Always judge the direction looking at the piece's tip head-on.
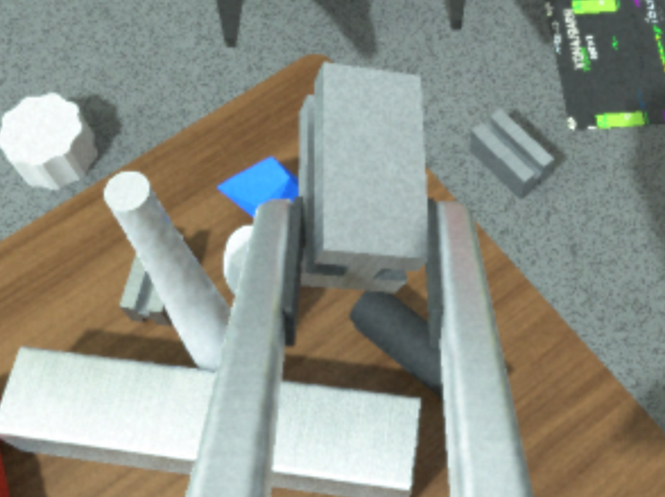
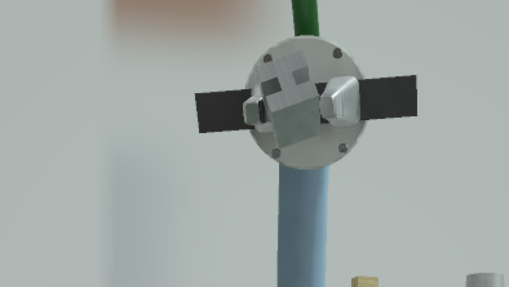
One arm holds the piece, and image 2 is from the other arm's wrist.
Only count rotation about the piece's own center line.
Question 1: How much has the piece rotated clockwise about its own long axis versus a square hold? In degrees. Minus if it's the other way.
-16
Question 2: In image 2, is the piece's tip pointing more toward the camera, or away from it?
toward
